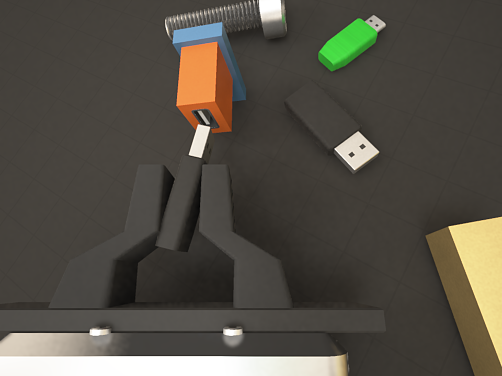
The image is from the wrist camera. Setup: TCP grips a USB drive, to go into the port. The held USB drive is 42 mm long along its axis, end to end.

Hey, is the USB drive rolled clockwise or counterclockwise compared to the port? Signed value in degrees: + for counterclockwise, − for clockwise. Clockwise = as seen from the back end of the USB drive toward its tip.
-12

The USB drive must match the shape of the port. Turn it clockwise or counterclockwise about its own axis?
counterclockwise

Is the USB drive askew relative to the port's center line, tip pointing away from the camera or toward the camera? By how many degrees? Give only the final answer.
toward, 6 degrees

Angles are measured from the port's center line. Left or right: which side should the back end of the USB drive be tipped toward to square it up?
Right

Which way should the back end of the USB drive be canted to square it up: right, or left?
It should be canted right.

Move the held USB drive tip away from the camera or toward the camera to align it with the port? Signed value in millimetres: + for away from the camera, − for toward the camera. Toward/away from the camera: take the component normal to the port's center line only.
2

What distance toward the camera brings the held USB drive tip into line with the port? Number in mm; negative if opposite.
-2
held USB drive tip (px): (207, 132)
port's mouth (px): (206, 119)
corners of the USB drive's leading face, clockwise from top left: (197, 123), (210, 126), (215, 140), (203, 137)
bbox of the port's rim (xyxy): [193, 109, 218, 128]
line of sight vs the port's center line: 60 degrees
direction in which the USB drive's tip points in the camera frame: [0.23, -0.95, 0.23]
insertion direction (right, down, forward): [0.00, -0.95, 0.30]
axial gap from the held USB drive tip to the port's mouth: 6 mm
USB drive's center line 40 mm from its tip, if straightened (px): (201, 245)
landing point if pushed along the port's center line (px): (207, 117)
